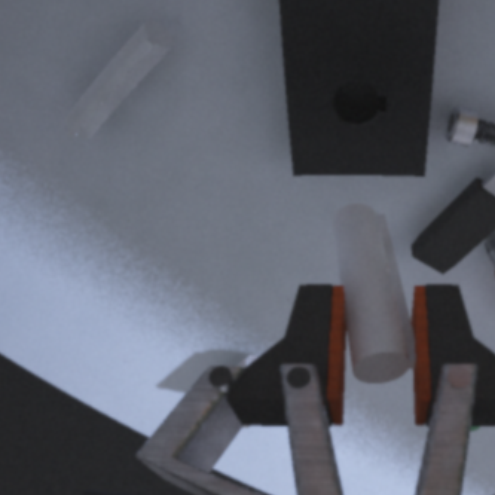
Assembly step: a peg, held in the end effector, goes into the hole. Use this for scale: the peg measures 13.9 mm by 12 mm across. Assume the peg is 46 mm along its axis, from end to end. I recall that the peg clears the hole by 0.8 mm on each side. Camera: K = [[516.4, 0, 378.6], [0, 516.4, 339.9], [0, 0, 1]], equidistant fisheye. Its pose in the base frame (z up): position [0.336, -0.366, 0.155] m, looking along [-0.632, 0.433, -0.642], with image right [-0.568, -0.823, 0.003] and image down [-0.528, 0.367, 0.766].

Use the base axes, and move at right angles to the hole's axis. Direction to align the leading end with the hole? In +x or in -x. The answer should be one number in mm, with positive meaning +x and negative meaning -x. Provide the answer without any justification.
+15.1
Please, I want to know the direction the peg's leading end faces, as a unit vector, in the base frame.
[0.15, 0.08, -0.99]
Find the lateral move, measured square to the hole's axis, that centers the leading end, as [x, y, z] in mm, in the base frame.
[15.1, -10.4, 0.0]
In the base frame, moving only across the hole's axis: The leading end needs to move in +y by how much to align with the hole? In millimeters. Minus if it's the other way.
-10.4
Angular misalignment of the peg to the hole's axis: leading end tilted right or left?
Left
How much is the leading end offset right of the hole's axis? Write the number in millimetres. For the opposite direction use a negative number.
+1.6
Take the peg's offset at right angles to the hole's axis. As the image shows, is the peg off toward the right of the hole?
Yes
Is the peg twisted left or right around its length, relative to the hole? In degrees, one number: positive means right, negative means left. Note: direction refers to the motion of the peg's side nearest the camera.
-1
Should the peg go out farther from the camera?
No
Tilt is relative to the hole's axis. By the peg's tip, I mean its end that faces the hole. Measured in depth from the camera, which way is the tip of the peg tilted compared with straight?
Toward the camera
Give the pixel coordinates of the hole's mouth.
(356, 104)
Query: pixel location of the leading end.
(354, 221)
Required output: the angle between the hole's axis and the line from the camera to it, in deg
24 degrees
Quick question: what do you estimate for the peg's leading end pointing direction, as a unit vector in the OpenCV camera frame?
[-0.15, -0.81, 0.57]
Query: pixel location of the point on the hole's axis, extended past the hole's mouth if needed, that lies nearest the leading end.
(352, 160)
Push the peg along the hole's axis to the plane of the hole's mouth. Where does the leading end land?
(358, 157)
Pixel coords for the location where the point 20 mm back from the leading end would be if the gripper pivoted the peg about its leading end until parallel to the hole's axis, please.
(351, 272)
